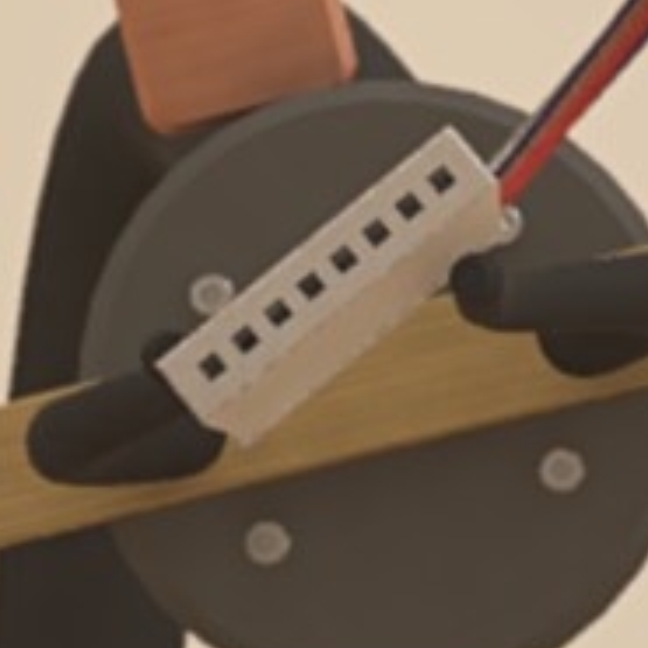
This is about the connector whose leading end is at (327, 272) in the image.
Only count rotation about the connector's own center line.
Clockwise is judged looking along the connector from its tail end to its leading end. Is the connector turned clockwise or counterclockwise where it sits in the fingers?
Clockwise
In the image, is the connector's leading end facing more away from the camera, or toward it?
Toward
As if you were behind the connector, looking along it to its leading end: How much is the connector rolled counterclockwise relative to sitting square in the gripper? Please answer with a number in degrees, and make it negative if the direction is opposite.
-26
